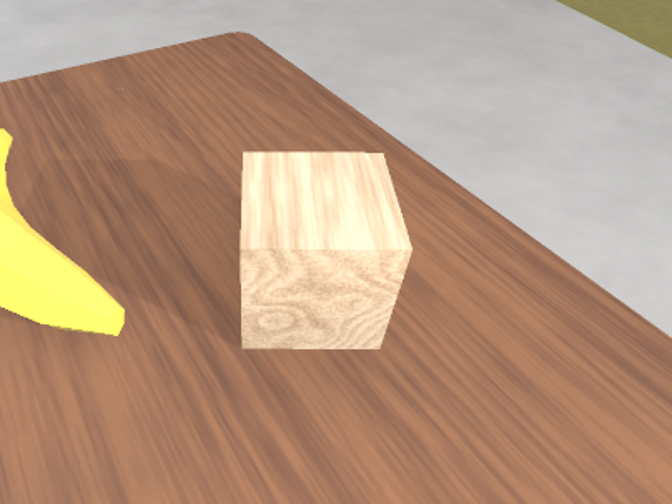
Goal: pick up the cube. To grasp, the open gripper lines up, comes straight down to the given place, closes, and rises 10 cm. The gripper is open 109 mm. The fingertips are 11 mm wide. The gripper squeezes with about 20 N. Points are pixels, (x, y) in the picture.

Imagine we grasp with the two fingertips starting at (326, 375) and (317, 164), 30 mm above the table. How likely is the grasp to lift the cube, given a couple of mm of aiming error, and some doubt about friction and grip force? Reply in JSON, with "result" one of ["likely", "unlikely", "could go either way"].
{"result": "likely"}
